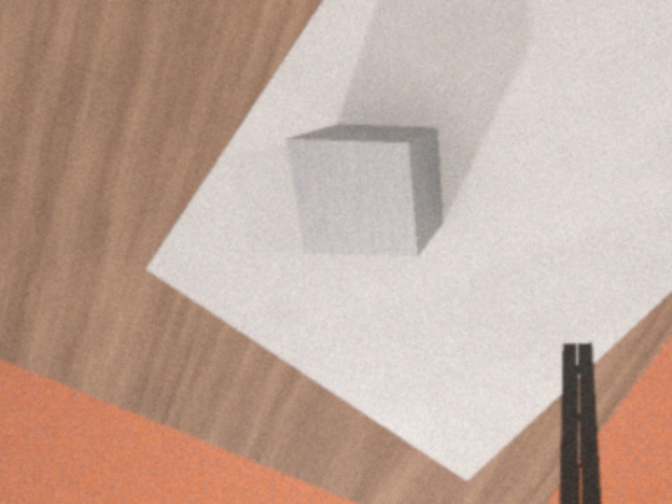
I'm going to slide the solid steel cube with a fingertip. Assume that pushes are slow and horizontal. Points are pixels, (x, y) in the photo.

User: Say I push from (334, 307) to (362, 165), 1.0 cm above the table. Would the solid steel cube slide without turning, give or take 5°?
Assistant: No
